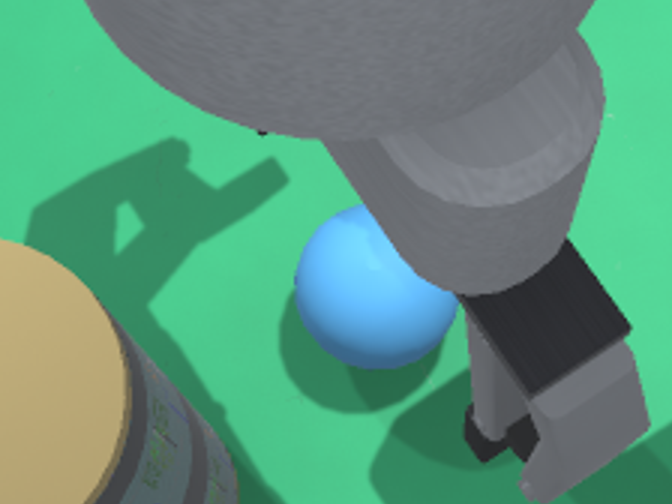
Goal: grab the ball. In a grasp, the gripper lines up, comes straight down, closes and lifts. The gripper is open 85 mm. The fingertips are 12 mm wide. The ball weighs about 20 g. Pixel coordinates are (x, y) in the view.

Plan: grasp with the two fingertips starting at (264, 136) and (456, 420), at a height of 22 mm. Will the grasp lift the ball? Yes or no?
Yes
